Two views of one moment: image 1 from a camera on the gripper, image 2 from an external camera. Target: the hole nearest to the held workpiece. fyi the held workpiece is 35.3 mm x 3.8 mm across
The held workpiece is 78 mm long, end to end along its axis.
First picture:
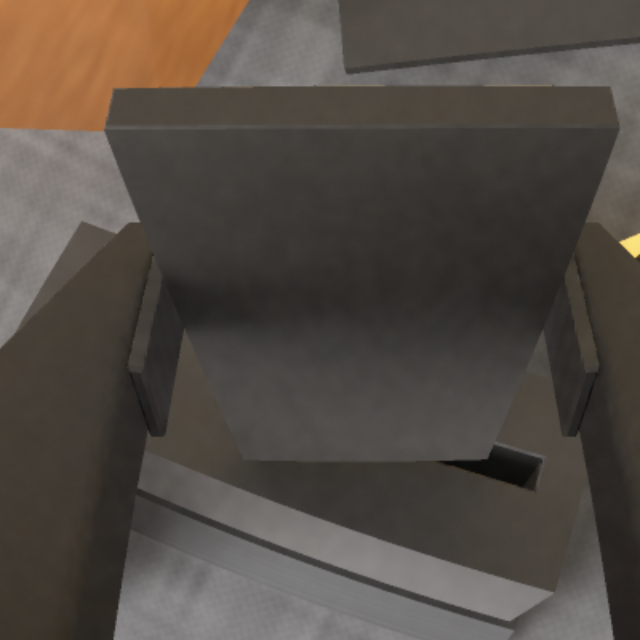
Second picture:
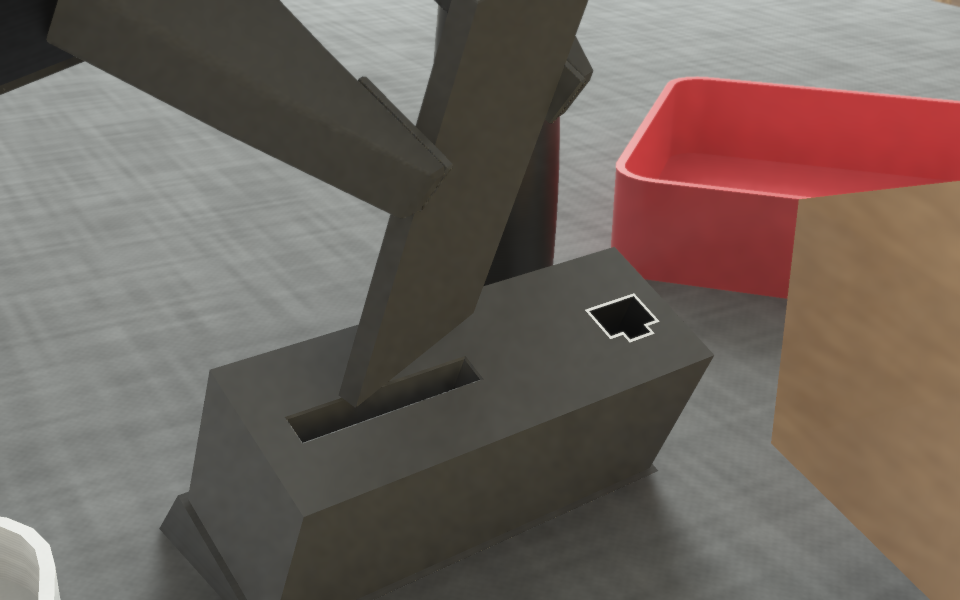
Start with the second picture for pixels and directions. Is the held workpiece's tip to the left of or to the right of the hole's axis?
right

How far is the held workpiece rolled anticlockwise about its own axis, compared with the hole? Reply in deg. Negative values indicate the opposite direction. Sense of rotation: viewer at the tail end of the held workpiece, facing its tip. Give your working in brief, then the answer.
Across its tip, its midline runs from [401, 346] to [417, 358]
Matched to the hole, that would run from [403, 345] to [414, 359]
So it's rolled about 20° anticlockwise
Answer: 20

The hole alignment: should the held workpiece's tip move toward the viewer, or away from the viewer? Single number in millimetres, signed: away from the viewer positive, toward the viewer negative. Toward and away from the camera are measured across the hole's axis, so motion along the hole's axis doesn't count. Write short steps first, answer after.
The second picture: tip at [409, 352], hole at [388, 397]
The first picture: tip at [365, 449], hole at [422, 438]
Let g be the gap along the axis, d the offset away from the second picture's camera, and s the offset to the right in the second picture
s ≈ 1.1 mm
In the second picture it looks 8.7 mm out along the axis: 0.67 g + 0.74 d = 8.7
In the first picture it looks -3.8 mm out along the axis: 0.32 g - 0.62 d + 0.72 s = -3.8
Solving: g = 3.1 mm, d = 9.0 mm
Answer: -9.0

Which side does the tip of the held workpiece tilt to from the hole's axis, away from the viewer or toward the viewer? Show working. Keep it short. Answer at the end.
If it were straight, the held workpiece would be seen about 44° from end-on
It's seen about 46° from end-on
Its tail end leans 46 - 44 = 2° away from the viewer, so its tip points toward the viewer
Answer: toward
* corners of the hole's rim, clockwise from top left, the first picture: [313, 384], [543, 458], [534, 490], [301, 414]
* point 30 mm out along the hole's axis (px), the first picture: [443, 360]
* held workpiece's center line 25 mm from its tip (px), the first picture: [364, 389]
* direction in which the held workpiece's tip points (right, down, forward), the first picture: [0.00, 0.60, 0.80]
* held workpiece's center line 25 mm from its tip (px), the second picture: [443, 248]
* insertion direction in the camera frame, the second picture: [-0.26, 0.69, 0.67]
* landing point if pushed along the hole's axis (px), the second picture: [405, 363]
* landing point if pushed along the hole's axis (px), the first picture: [364, 455]
